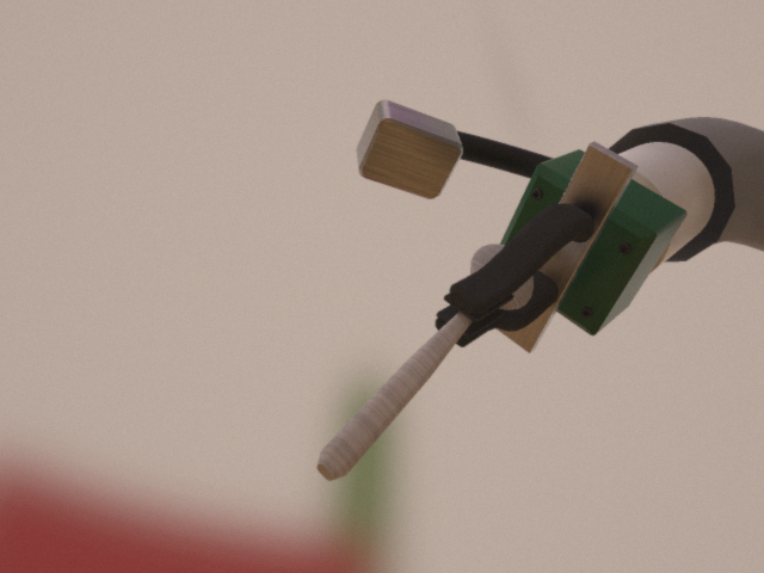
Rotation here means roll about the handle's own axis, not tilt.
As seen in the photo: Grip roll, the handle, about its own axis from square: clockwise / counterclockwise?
Clockwise
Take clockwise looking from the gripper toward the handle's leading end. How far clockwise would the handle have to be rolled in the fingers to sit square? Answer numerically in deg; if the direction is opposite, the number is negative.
18
